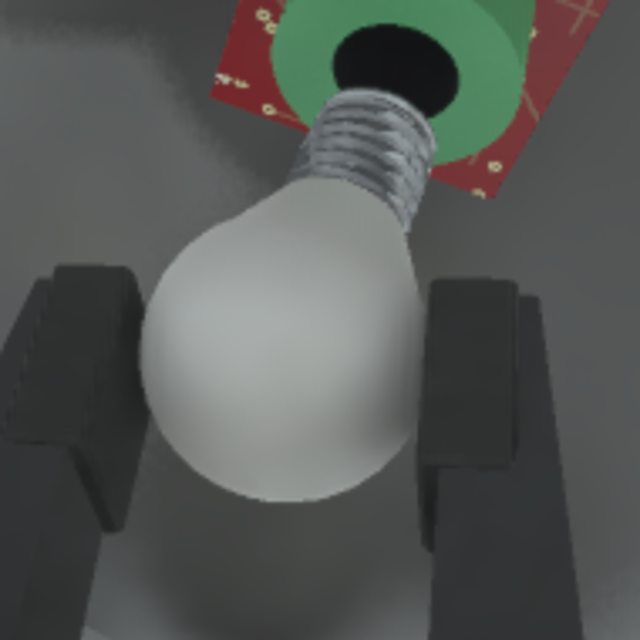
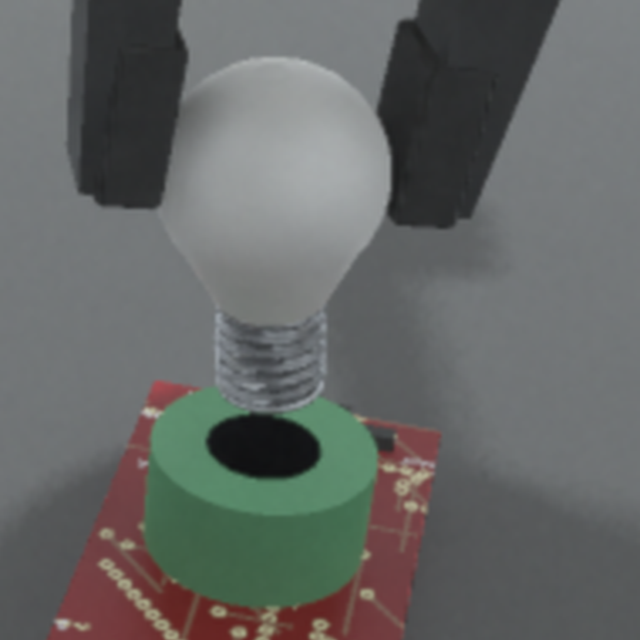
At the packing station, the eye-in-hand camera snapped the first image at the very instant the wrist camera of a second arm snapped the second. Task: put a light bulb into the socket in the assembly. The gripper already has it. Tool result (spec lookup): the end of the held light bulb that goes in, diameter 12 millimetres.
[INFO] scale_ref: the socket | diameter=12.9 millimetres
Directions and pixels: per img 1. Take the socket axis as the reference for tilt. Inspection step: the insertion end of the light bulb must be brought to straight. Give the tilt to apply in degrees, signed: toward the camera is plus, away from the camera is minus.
-3°
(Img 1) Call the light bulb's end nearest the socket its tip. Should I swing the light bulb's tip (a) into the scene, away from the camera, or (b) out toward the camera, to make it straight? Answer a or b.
a
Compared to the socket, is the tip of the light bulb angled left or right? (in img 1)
Right.
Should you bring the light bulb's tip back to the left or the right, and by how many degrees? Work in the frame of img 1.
The left, 5°
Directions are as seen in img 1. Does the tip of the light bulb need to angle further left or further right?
Further left
